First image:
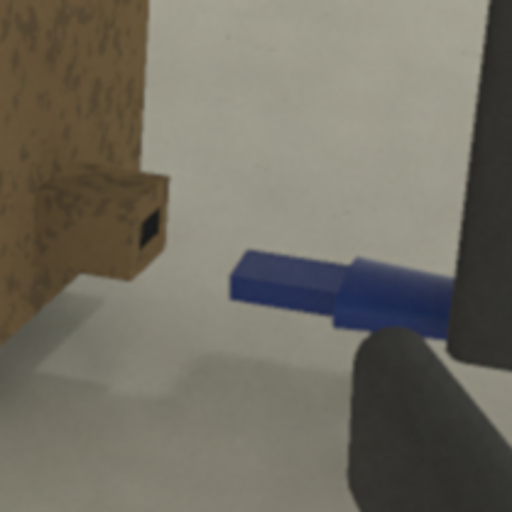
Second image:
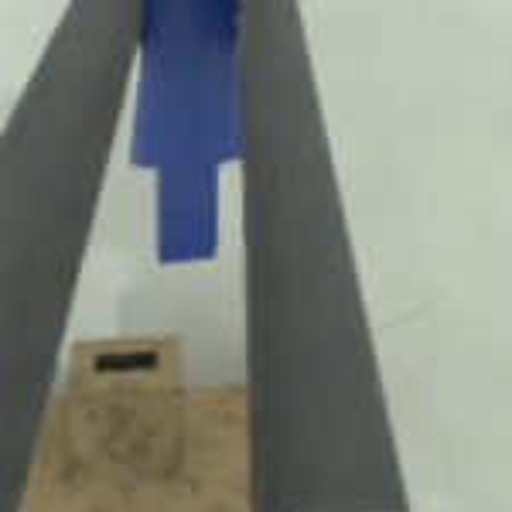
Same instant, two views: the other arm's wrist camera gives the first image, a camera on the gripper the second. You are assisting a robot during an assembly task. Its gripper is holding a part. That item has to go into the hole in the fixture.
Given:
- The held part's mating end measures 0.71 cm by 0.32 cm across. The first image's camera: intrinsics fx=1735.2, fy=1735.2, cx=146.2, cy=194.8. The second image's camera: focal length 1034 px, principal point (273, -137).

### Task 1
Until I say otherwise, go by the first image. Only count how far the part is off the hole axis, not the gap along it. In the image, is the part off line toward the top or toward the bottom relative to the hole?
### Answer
Toward the bottom

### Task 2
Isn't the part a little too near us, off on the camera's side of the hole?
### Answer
Yes

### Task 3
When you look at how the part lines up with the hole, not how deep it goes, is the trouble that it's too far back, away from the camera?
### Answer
No

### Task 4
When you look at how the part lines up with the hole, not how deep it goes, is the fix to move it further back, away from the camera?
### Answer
Yes
